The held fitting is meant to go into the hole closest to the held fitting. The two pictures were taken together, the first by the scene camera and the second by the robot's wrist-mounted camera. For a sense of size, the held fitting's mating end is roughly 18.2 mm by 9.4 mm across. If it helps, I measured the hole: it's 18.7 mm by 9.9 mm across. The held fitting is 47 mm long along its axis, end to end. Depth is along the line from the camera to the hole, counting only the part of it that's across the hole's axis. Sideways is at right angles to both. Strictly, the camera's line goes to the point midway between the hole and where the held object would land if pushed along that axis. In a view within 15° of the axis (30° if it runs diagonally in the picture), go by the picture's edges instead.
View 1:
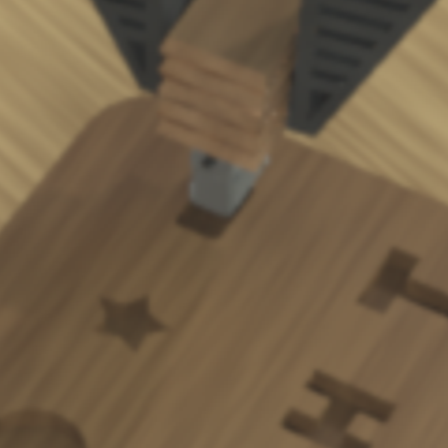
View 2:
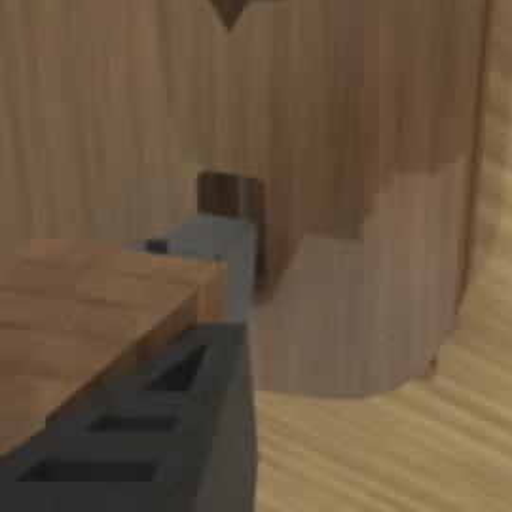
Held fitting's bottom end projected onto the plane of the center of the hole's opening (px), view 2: (231, 265)
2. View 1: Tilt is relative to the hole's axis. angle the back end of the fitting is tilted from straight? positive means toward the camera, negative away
+6°
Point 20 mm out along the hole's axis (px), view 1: (230, 130)
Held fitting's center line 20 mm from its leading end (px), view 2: (131, 352)
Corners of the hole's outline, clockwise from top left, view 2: (196, 169), (265, 178), (266, 294), (199, 285)
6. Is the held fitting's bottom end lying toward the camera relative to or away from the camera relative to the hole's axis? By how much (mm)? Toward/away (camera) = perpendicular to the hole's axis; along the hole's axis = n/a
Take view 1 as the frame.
Away, 5.0 mm
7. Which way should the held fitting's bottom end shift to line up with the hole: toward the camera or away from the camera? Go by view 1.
Toward
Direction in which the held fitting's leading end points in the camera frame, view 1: [0.04, 0.55, 0.83]
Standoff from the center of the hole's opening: 2.5 mm
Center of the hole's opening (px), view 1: (215, 204)
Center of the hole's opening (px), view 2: (231, 233)
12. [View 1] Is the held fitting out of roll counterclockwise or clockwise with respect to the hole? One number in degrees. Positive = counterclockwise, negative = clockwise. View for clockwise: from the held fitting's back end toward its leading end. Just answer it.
-1
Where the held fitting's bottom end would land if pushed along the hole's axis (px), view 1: (227, 189)
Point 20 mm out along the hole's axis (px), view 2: (138, 318)
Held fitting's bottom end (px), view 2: (221, 275)
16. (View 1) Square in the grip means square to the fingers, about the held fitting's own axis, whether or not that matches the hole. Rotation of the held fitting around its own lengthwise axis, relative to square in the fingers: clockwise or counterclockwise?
Clockwise
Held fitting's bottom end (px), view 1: (229, 180)
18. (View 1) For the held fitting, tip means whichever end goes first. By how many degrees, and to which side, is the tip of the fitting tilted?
4° to the right
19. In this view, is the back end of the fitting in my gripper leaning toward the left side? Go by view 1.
Yes
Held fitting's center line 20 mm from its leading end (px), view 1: (236, 112)
